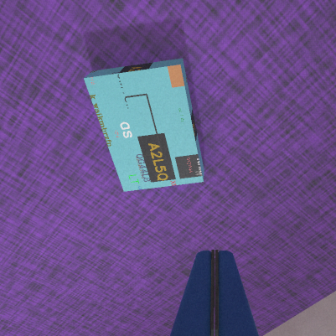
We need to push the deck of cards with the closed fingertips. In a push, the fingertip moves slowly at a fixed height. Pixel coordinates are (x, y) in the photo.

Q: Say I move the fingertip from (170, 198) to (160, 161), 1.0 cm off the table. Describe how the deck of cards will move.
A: It slides along with almost no turn.

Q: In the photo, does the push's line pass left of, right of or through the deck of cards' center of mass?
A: Through it

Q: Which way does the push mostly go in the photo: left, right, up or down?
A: up
